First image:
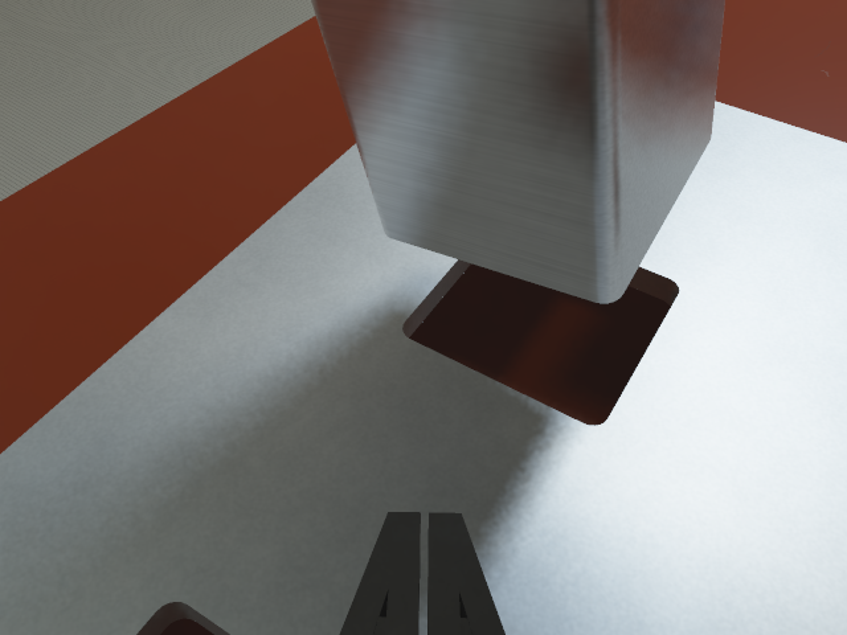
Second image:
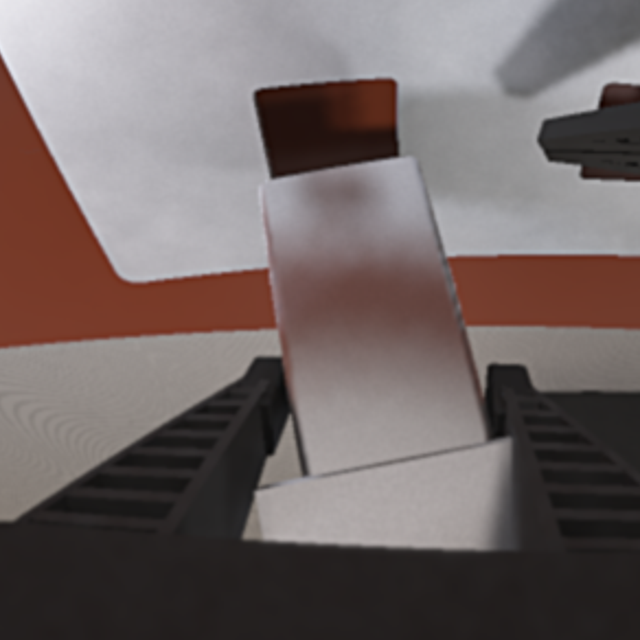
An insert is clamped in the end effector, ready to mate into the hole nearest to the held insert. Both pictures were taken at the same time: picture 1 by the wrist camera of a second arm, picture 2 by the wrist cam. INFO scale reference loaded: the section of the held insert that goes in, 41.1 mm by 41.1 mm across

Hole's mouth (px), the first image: (544, 307)
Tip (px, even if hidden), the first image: (547, 185)
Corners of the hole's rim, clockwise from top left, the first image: (500, 210), (683, 284), (600, 431), (395, 332)
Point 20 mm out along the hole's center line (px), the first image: (558, 230)
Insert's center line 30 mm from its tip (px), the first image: (531, 20)
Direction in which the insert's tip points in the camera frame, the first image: [0.19, 0.63, 0.76]
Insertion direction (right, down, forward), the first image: [-0.02, 0.67, 0.74]
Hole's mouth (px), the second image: (330, 136)
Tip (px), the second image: (342, 211)
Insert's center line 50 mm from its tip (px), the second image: (377, 376)
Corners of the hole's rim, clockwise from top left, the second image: (250, 89), (398, 77), (399, 180), (272, 189)
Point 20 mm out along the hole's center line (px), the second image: (330, 179)
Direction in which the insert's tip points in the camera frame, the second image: [-0.20, -0.95, 0.22]
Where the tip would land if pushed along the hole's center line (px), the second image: (341, 141)
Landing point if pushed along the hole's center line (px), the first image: (526, 313)
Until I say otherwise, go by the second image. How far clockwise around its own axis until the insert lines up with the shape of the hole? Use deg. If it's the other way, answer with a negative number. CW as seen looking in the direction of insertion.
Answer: 0
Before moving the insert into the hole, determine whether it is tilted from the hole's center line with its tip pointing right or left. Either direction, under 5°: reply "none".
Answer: Left
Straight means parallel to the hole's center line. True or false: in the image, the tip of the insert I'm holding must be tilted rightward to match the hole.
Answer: True
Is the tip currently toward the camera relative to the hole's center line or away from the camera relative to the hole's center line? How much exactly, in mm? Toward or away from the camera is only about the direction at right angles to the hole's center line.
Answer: Away, 2.0 mm
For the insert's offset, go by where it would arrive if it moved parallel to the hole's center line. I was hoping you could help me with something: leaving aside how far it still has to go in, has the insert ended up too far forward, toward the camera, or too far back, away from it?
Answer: back
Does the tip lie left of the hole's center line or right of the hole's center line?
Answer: Right
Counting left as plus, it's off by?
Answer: -3.5 mm
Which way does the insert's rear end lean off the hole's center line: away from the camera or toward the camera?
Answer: Away
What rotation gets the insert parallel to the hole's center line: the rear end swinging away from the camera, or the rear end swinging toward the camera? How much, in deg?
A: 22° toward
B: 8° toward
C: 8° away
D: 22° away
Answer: B
